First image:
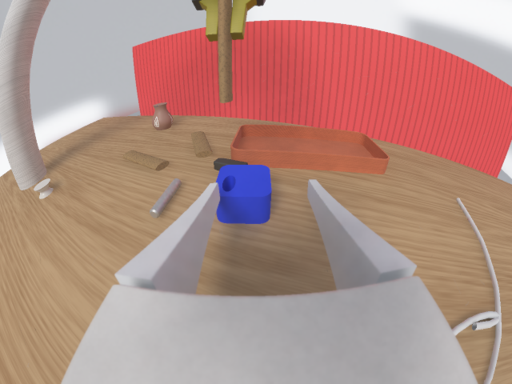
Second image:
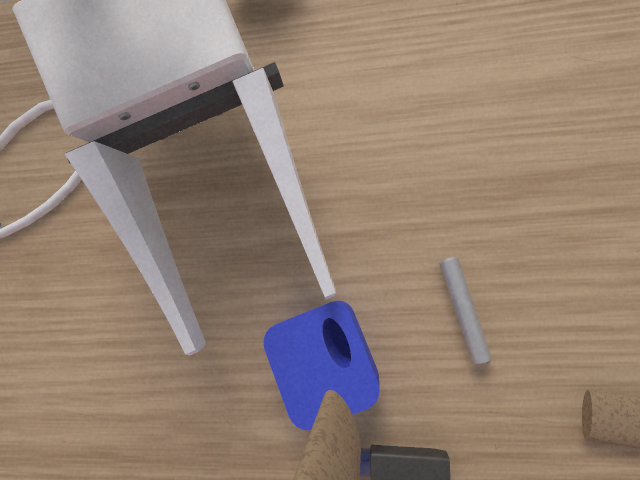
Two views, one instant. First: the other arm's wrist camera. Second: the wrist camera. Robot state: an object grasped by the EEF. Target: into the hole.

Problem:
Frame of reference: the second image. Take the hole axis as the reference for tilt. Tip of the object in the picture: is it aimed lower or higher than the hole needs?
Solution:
higher
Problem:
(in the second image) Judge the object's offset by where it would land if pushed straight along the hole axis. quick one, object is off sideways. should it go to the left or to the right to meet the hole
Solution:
to the left
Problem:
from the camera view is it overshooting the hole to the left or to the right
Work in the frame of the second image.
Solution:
to the right
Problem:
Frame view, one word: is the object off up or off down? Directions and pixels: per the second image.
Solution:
down
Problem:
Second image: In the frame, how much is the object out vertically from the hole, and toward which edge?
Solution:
17 mm, toward the bottom edge
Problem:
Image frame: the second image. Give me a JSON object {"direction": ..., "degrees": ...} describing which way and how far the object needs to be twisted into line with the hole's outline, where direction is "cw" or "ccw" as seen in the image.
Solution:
{"direction": "ccw", "degrees": 2}
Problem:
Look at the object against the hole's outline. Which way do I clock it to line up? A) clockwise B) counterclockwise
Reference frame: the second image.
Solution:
B
